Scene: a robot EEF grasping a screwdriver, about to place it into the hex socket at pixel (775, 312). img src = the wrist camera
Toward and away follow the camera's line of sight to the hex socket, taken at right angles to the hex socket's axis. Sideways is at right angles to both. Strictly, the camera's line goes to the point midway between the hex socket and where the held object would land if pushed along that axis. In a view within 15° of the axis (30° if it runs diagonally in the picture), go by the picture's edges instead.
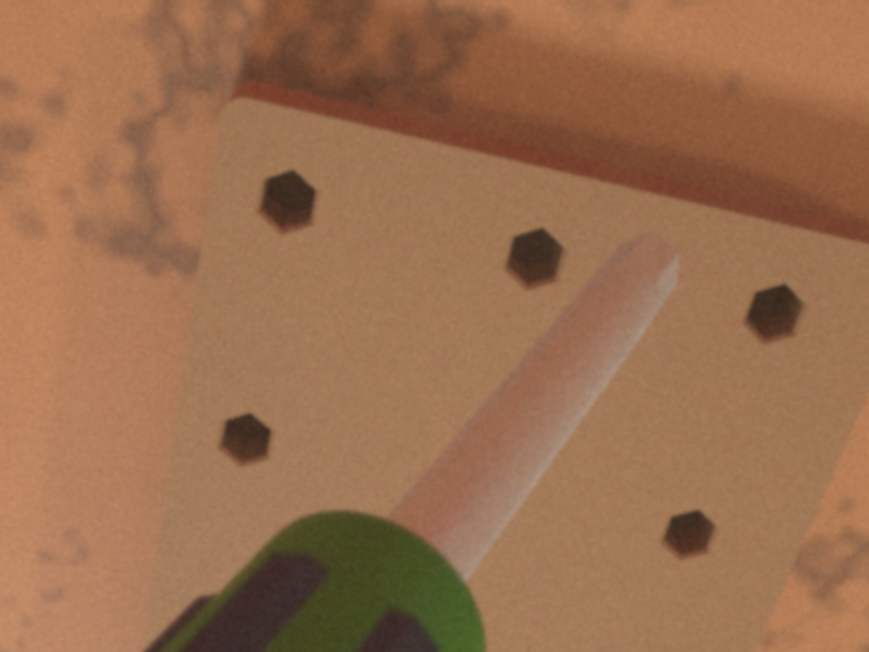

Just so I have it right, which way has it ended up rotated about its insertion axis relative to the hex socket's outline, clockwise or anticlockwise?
Anticlockwise
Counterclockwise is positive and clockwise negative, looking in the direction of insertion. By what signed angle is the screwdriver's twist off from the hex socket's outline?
+14°
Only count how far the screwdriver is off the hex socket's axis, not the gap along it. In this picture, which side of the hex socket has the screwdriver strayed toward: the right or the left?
It has strayed toward the left.
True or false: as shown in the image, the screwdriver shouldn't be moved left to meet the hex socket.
True
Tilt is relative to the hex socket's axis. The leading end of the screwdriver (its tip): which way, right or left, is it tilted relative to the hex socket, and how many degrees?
Right, 19°
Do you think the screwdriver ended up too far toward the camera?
Yes
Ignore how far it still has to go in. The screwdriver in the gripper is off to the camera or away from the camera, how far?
To the camera, 23.9 mm.
